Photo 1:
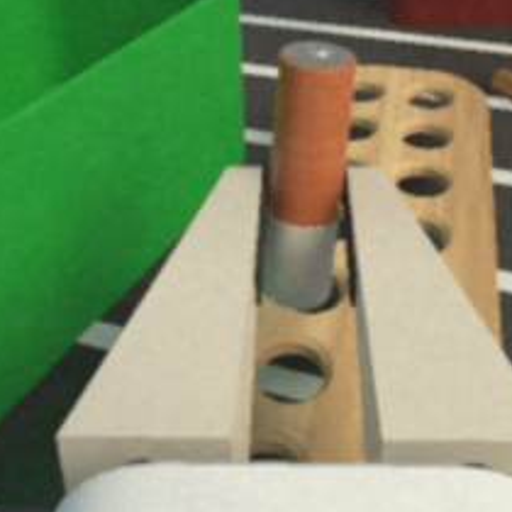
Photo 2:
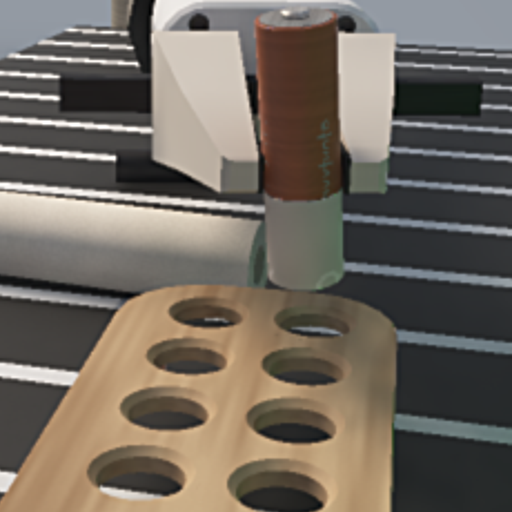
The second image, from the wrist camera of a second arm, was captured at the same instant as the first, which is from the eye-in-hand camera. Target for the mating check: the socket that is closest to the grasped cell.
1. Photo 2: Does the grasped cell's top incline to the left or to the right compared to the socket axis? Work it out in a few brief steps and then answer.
Tip at [306, 274]
50 mm back along its center line: [295, 16]
If it were straight, that would be at [319, 9]
The difference has a component of 23.0 px to the left
At about 5.75 px/mm, that's 23.0 / 5.75 = 4.0 mm
Its top leans asin(4.0 / 50) = 5° that way, so its tip points to the right
Answer: left

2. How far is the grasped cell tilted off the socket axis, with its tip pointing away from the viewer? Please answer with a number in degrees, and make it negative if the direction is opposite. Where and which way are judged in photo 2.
+7
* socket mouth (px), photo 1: [290, 366]
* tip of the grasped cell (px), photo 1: [295, 286]
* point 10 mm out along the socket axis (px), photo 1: [289, 329]
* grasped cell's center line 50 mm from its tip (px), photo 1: [318, 54]
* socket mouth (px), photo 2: [306, 365]
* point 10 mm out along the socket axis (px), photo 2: [308, 319]
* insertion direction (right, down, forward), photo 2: [-0.02, 0.94, 0.33]
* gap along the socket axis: 19.8 mm
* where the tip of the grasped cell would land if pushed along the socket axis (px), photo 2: [301, 369]
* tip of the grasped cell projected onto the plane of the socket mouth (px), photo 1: [296, 360]

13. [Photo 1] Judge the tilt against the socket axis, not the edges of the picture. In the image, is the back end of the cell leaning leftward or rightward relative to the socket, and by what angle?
Rightward, 6°

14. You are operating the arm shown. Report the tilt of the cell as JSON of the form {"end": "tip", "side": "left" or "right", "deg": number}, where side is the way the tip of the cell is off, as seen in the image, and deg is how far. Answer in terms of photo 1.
{"end": "tip", "side": "left", "deg": 6}
